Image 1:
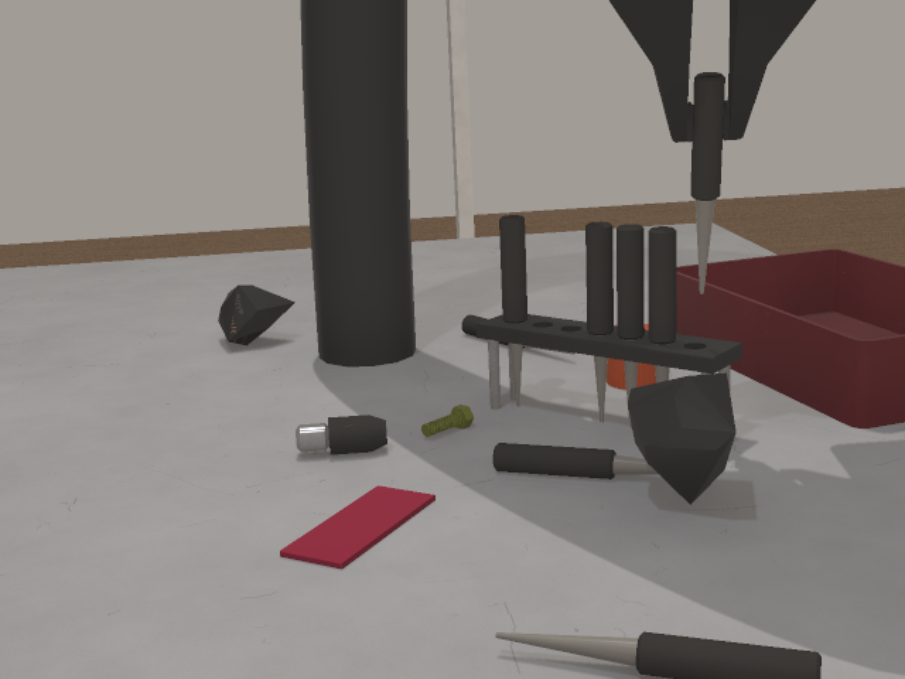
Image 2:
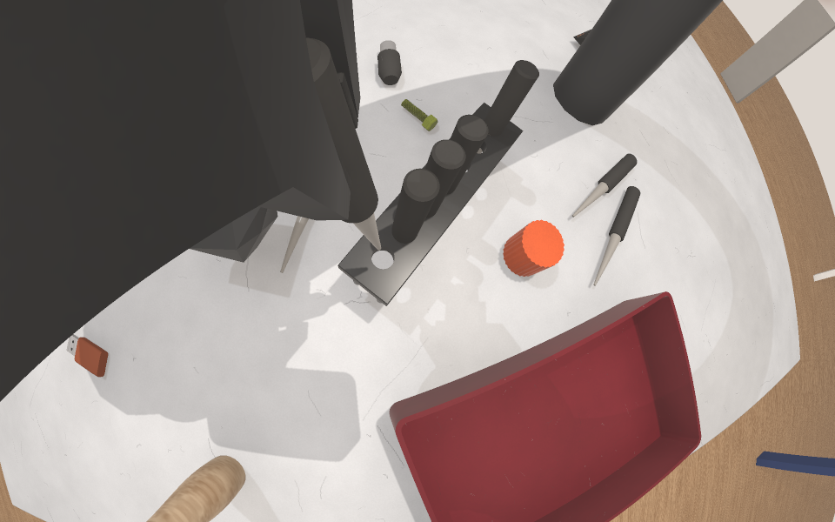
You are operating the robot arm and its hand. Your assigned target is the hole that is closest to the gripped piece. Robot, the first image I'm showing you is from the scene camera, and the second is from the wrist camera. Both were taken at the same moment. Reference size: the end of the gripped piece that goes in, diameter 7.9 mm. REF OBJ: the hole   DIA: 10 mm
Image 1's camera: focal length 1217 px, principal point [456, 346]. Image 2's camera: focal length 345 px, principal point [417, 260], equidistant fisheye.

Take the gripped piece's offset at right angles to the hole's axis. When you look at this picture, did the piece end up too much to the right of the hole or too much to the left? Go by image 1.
right

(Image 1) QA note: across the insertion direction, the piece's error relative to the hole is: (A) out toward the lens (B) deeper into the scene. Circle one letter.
A

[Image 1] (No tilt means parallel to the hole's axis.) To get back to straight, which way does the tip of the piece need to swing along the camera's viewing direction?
Toward the camera

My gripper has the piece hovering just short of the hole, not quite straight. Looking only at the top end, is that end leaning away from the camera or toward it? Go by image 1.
Toward the camera.

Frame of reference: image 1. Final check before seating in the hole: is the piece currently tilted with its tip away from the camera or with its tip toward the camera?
It is tilted with its tip 10° away from the camera.
